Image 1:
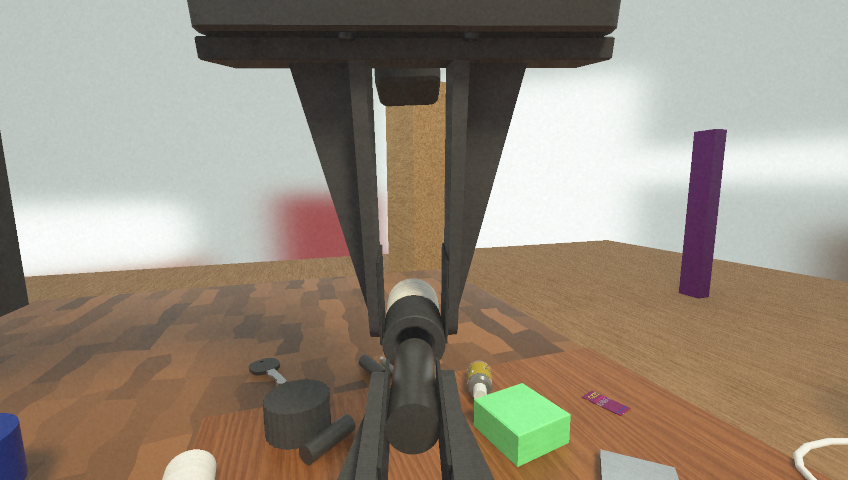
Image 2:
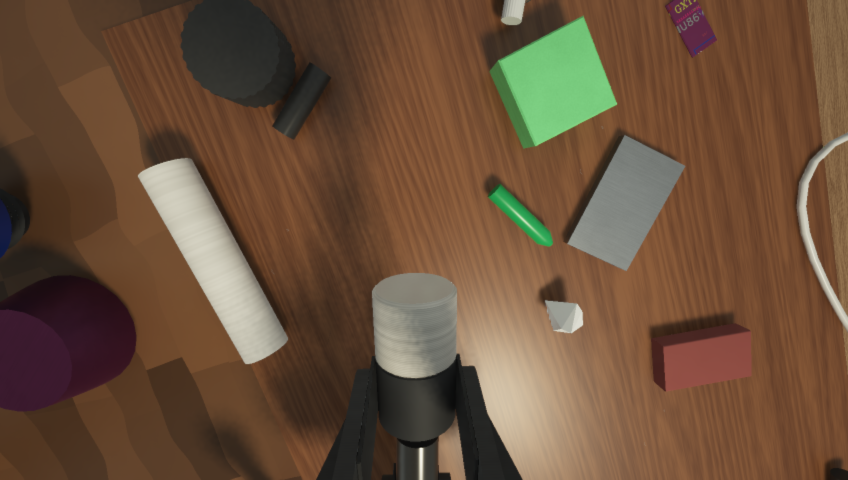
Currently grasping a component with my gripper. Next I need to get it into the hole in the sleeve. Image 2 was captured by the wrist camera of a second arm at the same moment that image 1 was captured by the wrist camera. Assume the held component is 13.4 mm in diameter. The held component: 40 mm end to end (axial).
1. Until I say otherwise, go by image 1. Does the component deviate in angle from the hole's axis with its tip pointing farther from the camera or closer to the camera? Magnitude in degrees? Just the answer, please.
Farther, 6°
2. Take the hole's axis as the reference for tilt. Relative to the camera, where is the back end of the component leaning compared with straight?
Toward the camera
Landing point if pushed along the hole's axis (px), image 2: (417, 412)
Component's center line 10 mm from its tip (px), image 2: (417, 461)
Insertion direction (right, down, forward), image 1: [-0.04, -0.24, 0.97]
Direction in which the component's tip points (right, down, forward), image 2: [0.01, -0.99, -0.17]
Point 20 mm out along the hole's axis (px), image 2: (418, 464)
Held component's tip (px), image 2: (417, 432)
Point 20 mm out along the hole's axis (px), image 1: (415, 377)
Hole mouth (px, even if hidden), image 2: (417, 412)
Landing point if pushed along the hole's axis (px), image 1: (414, 345)
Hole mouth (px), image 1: (414, 345)
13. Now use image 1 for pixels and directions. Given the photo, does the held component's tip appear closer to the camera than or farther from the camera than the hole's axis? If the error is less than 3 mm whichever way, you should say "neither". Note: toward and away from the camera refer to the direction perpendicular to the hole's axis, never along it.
neither
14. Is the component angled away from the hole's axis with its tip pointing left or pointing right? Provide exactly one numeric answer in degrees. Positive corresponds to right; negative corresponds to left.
1
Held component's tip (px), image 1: (414, 356)
